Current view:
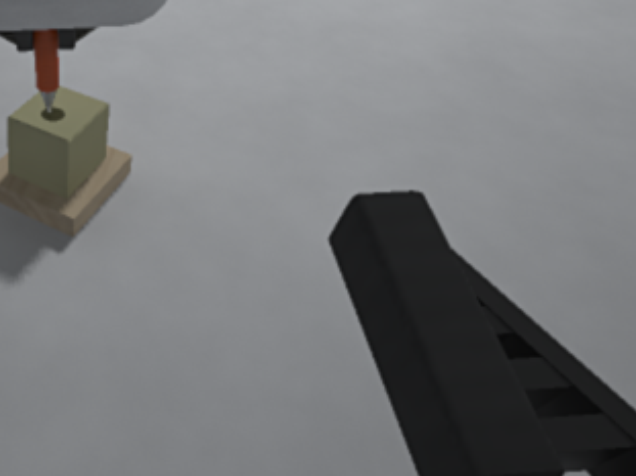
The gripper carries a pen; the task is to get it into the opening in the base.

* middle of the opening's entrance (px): [52, 114]
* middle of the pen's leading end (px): [49, 111]
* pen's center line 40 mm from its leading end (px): [45, 31]
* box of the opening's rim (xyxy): [40, 107, 65, 121]
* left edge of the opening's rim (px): [40, 114]
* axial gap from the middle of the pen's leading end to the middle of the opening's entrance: 6.6 mm
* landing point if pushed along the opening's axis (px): [49, 123]

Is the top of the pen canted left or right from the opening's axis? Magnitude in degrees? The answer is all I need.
left, 3°

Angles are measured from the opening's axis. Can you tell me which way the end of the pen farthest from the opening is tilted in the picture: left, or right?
Left

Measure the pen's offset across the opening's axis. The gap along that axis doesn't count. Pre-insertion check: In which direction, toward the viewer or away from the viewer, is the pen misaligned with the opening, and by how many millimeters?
Toward the viewer, 7.3 mm
